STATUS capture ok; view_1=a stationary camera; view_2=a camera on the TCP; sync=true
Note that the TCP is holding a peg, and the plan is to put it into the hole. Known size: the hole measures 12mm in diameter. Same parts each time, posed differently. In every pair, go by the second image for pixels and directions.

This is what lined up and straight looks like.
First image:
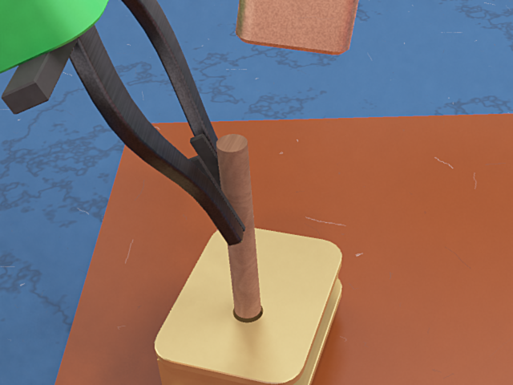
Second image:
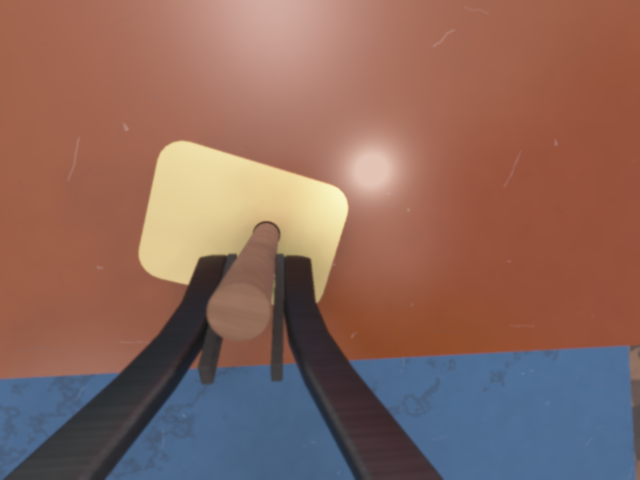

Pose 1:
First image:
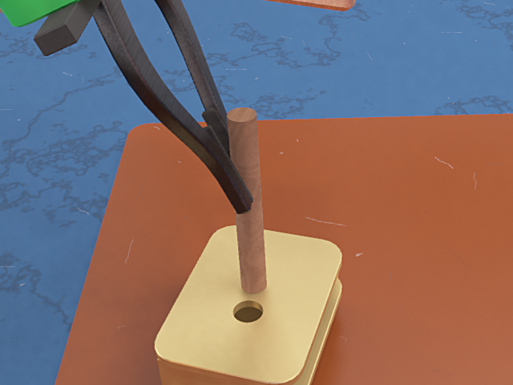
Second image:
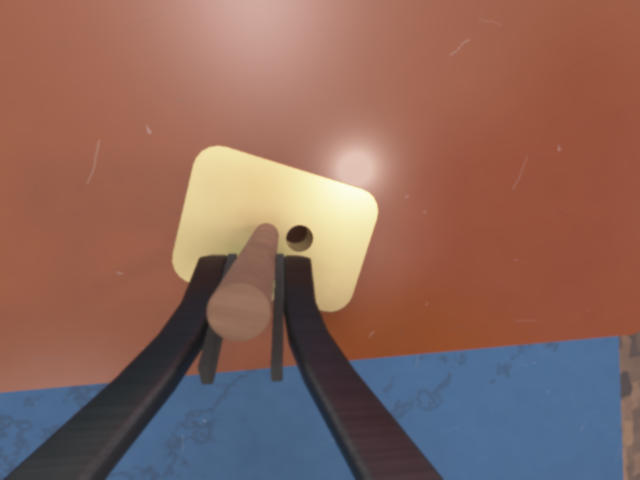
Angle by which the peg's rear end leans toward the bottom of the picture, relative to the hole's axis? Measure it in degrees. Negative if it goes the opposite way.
0
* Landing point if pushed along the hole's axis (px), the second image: (266, 235)

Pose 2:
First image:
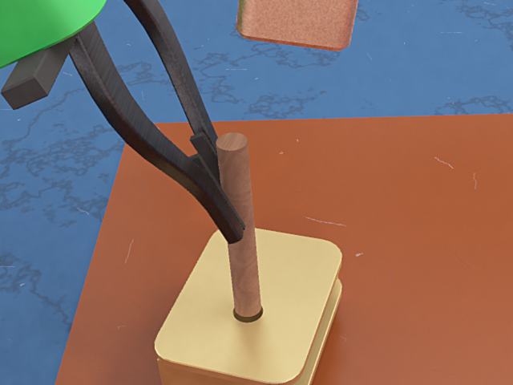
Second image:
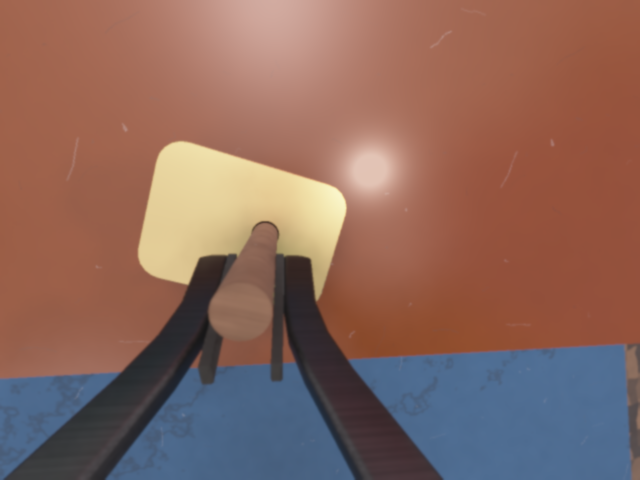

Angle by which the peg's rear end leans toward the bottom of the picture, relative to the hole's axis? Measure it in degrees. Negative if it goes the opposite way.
0
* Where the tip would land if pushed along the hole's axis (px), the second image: (265, 234)

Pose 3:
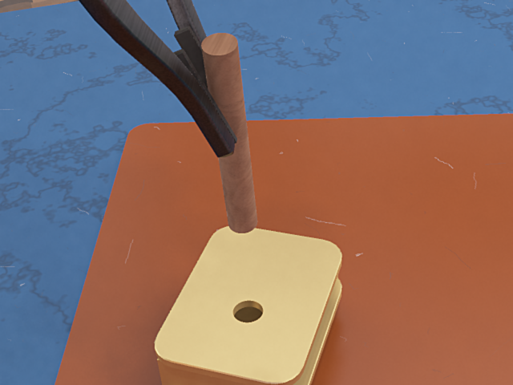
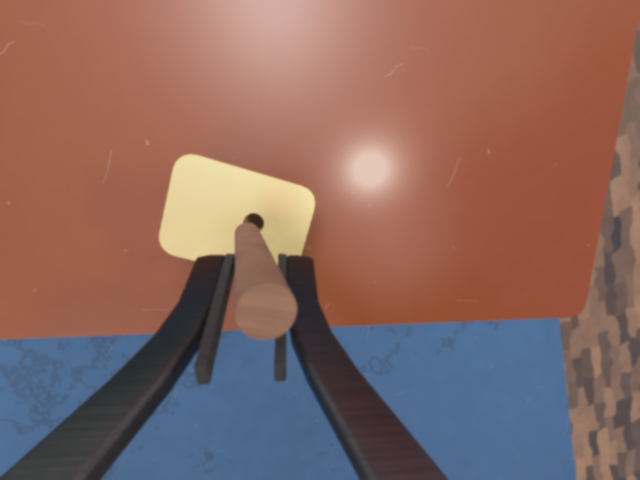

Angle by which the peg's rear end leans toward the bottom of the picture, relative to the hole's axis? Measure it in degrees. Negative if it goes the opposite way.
0
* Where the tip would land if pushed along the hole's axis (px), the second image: (258, 220)
